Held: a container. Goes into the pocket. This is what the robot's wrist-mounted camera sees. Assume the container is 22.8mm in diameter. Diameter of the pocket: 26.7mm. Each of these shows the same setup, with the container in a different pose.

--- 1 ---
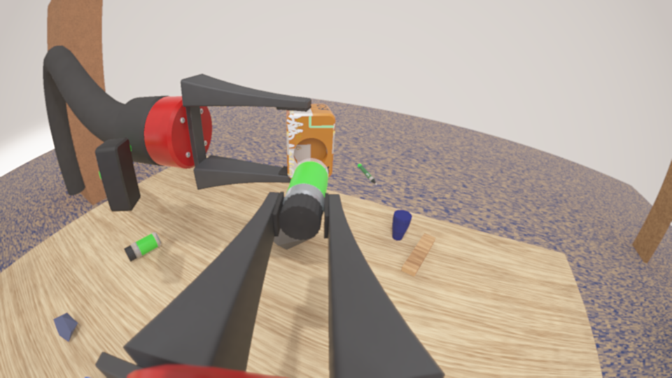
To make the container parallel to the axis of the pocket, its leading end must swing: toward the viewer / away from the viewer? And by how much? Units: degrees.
toward, 4°
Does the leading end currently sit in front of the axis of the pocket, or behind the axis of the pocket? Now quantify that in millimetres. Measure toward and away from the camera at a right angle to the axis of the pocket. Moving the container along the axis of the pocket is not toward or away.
behind, 0.1 mm

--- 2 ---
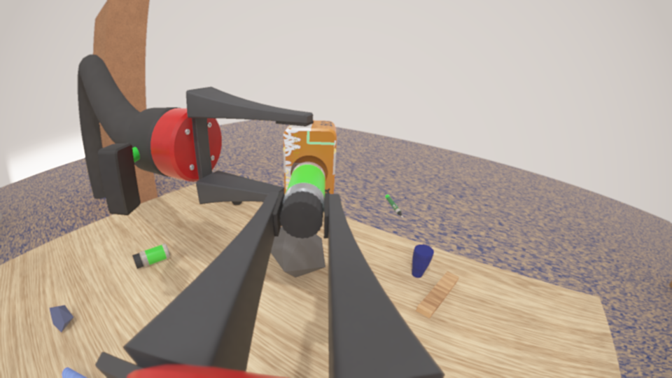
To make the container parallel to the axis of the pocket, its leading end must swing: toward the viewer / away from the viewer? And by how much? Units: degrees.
0°
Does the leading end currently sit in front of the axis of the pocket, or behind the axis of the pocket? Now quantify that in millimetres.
0.0 mm
